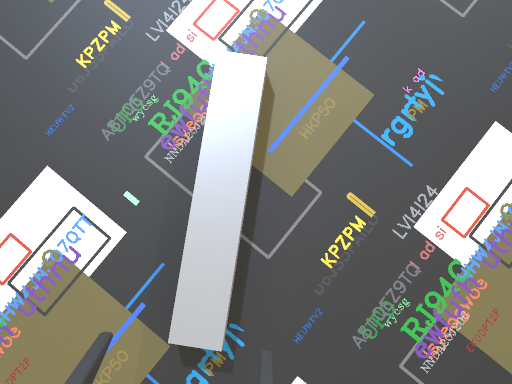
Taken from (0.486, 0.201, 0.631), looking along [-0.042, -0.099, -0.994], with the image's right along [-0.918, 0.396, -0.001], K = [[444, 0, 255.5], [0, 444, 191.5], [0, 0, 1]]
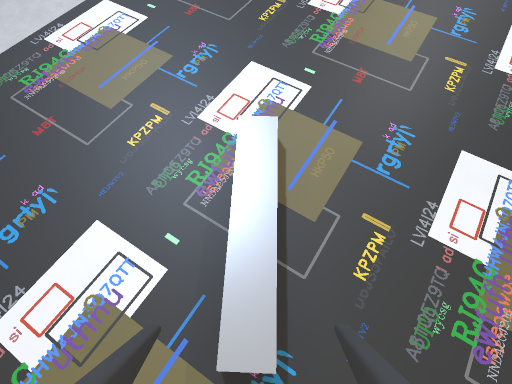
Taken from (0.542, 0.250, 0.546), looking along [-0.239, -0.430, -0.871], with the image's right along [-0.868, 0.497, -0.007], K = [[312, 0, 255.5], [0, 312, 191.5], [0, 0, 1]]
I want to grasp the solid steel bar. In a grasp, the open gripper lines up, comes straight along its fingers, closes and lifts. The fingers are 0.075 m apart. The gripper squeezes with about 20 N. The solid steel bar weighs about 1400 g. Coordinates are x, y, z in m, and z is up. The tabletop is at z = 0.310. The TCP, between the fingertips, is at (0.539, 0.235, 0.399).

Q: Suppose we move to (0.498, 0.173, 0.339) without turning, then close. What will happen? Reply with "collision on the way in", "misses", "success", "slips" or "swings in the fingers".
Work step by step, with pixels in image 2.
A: Open fingertips: (205, 226) and (310, 225)
Their height above the table: 0.029 m
Way in: clear.
Between the pads: nothing. They close 0.003 m short of it.
Answer: misses

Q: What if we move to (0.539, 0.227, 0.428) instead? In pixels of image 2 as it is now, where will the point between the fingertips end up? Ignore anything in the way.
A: (234, 299)

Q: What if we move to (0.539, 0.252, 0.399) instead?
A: (267, 367)

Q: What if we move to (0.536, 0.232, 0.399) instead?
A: (250, 317)

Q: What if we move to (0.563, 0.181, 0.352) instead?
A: (173, 275)

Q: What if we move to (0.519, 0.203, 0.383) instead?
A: (251, 256)

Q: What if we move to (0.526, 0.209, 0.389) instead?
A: (246, 268)
